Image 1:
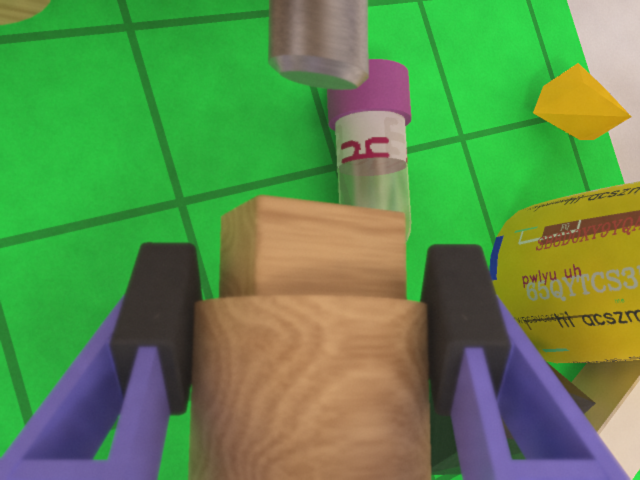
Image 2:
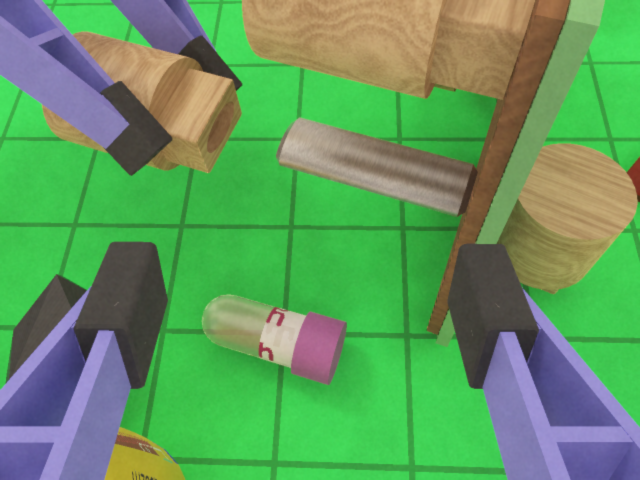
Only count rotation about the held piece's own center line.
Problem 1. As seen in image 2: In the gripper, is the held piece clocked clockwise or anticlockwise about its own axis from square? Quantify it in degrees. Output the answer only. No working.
26 deg anticlockwise
